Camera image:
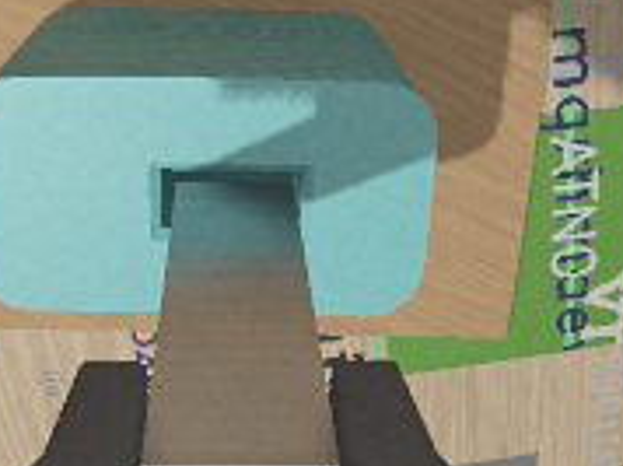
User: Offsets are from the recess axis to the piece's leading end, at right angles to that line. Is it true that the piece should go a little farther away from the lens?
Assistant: Yes
